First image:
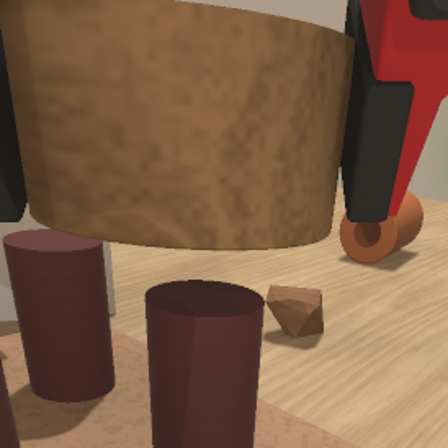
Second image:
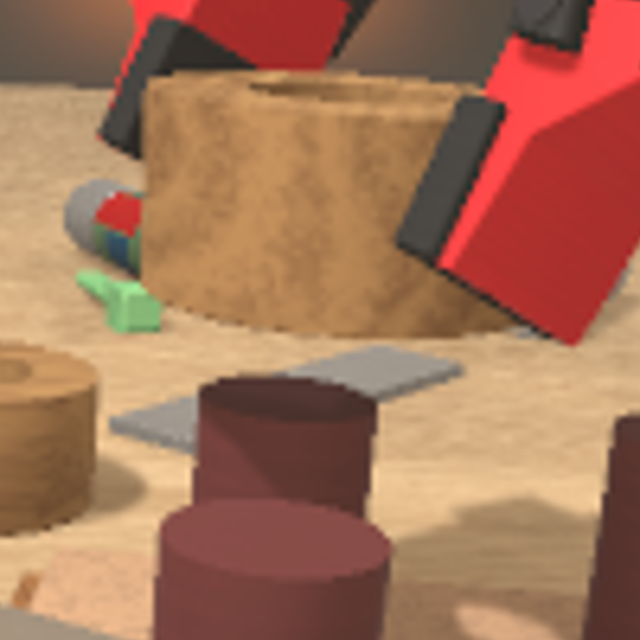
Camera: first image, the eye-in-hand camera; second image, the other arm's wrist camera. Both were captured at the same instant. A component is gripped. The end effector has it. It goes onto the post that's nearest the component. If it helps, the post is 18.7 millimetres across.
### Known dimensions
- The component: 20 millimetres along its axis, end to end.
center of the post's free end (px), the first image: x=205, y=297
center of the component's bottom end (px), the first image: x=186, y=219
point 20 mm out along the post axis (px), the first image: x=207, y=147
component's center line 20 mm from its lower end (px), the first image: x=184, y=32
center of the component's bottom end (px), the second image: x=338, y=291
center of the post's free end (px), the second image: x=288, y=397
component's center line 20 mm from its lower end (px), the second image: x=349, y=95
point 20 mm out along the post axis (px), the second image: x=303, y=205
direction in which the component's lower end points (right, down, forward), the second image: [-0.01, 0.94, 0.34]
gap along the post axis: 11.5 mm
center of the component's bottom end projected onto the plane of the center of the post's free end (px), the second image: x=329, y=400
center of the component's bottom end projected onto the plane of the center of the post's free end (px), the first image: x=186, y=302

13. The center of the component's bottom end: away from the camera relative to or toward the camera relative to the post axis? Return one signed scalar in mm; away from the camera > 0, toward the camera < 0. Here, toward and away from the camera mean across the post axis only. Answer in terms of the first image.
-3.1

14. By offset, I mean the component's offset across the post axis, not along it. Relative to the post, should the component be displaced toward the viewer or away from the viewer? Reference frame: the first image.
Away from the viewer

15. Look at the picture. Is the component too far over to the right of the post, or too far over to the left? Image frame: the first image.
left

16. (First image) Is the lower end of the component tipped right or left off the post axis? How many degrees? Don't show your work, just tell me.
right, 0.1°

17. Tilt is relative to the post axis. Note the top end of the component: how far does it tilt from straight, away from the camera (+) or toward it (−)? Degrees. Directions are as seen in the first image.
1.7°

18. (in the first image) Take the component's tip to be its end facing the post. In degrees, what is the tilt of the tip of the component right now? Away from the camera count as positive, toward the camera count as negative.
-1.7°
